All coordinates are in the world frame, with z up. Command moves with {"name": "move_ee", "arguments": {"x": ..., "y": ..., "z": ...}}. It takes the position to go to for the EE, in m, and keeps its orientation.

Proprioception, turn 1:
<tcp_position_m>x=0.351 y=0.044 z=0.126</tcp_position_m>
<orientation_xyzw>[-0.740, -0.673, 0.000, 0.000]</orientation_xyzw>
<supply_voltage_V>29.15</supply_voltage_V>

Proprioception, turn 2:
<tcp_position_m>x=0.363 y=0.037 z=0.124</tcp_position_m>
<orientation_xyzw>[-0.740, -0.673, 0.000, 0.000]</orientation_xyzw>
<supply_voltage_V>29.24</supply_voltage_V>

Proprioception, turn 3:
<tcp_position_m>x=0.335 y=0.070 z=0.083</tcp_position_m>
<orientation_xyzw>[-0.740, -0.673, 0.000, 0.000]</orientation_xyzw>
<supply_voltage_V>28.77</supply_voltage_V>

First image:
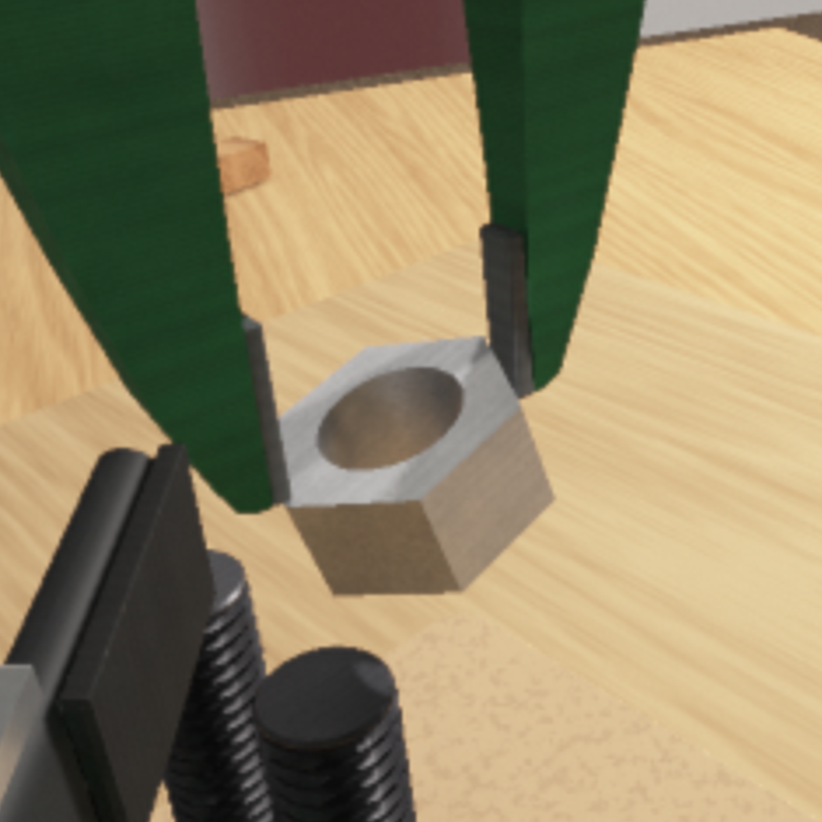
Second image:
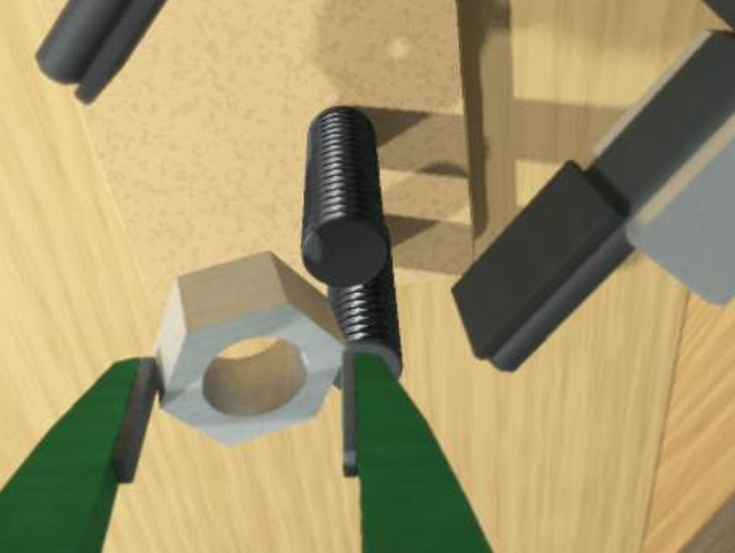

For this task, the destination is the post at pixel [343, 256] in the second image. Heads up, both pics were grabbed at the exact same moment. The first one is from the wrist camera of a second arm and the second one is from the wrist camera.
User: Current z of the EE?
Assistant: 0.083 m
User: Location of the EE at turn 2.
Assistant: x=0.363 y=0.037 z=0.124
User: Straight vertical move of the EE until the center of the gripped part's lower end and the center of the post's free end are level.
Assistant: {"name": "move_ee", "arguments": {"x": 0.335, "y": 0.070, "z": 0.069}}
